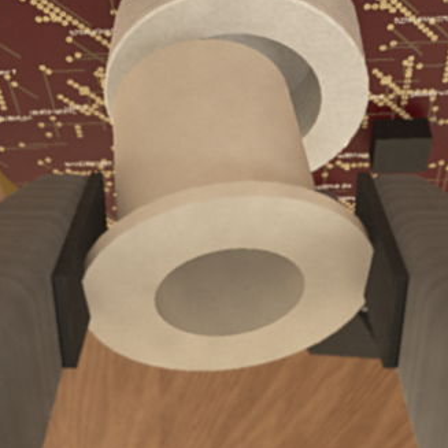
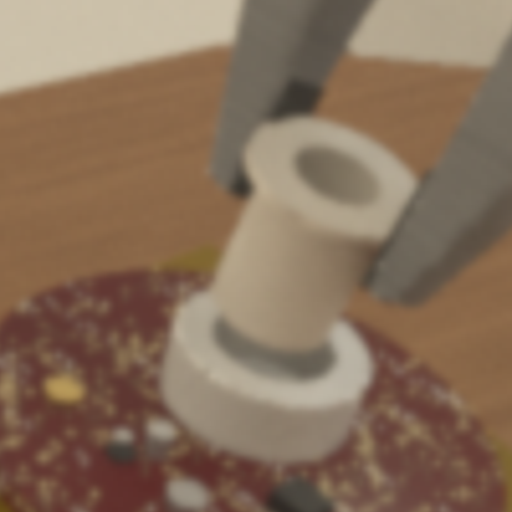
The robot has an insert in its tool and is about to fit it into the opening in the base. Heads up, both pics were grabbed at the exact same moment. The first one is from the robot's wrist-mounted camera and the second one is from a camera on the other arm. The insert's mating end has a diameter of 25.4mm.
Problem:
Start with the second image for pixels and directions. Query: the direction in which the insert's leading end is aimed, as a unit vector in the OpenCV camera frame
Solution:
[-0.28, 0.62, 0.73]
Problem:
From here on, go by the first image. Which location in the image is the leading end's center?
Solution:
x=202, y=111
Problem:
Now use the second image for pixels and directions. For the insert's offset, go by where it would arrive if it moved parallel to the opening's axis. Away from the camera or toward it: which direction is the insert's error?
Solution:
Away from the camera.
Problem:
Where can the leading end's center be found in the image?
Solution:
x=272, y=306
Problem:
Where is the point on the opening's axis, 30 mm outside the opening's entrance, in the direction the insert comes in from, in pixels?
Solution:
x=320, y=211
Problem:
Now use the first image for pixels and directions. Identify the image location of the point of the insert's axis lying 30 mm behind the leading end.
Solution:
x=228, y=282
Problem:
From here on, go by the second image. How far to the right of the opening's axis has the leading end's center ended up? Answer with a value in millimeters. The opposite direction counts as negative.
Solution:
-2.7
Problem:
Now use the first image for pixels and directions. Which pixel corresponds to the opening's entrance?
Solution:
x=236, y=103
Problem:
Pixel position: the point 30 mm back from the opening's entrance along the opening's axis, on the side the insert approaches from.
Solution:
x=236, y=264
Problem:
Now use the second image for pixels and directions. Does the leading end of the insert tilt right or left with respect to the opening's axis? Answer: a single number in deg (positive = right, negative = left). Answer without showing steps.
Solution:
-6
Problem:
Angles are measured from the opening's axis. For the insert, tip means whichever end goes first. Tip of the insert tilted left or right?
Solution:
Left
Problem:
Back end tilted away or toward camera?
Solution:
toward
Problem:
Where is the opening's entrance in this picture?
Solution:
x=274, y=343
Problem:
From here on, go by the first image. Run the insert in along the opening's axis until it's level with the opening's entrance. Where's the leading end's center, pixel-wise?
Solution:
x=203, y=89
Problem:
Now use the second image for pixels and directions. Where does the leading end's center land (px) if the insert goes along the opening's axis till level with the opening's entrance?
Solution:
x=265, y=326
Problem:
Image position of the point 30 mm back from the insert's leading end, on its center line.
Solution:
x=333, y=183
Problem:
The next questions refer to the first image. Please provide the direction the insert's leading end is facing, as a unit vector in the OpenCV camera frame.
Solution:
[-0.13, -0.73, 0.67]
